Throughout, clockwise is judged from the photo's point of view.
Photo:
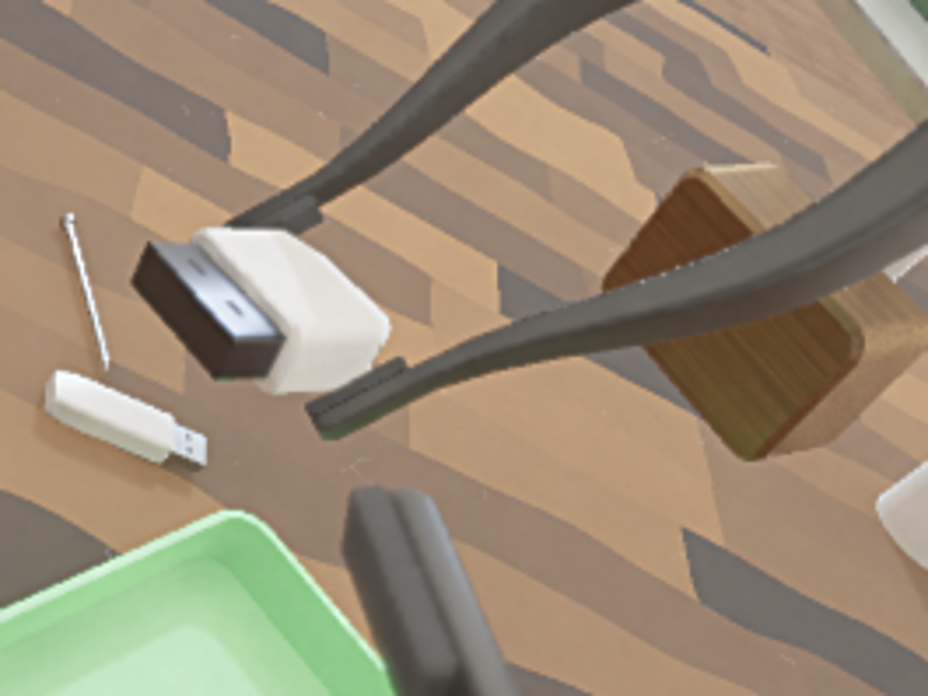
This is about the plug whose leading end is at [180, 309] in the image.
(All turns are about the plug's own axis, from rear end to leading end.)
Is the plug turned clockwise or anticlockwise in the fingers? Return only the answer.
anticlockwise
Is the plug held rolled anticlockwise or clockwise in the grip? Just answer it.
anticlockwise
